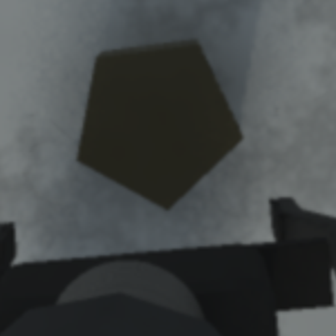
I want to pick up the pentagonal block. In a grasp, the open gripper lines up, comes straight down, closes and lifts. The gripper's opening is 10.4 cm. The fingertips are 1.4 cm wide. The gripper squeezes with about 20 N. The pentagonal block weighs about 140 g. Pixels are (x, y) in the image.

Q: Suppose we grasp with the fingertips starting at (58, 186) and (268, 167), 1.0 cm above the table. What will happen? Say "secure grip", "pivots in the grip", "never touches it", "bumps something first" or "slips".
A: slips
